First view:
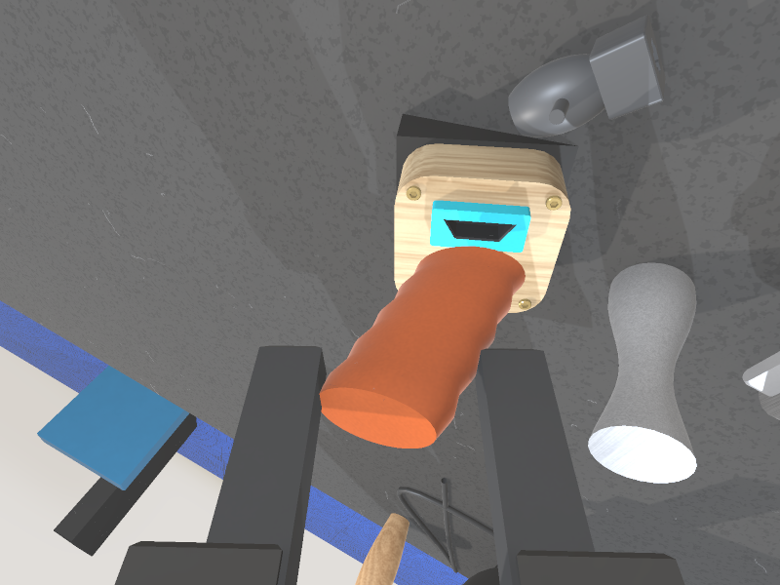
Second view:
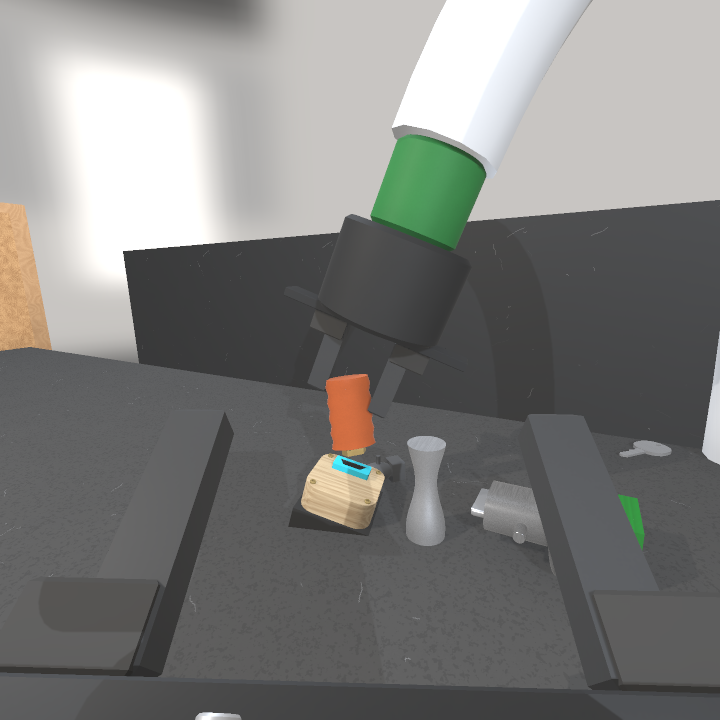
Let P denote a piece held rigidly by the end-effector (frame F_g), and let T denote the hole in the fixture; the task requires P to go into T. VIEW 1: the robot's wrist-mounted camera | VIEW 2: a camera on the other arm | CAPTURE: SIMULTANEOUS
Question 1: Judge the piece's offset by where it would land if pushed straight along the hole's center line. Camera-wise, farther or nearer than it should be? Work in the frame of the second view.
Nearer
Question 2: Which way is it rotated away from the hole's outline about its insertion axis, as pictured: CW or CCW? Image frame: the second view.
CCW
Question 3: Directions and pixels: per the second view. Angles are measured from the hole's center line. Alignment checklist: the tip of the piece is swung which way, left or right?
right
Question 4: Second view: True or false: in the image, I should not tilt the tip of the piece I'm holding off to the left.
False
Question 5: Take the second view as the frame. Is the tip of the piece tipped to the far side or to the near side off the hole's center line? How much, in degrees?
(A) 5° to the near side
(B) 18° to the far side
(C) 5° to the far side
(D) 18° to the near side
A
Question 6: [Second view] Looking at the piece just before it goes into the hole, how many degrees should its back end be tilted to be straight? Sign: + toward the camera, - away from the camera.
+5°
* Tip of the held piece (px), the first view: (476,261)
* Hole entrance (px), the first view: (478,231)
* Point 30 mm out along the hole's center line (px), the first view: (477,309)
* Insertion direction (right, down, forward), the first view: [0.14, -0.70, 0.70]
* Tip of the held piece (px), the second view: (355,454)
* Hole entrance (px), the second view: (352,465)
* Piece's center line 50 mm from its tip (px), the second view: (347,385)
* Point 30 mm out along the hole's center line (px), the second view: (363,427)
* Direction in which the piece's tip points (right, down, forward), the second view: [0.09, 0.98, 0.15]
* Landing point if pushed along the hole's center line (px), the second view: (351,466)
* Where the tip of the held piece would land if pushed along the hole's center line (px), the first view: (476,238)
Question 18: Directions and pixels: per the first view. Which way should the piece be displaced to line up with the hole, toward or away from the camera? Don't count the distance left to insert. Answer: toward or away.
toward
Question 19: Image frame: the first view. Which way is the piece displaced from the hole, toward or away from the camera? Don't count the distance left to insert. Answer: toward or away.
away
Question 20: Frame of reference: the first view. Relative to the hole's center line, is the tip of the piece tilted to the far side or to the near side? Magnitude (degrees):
Far side, 5°
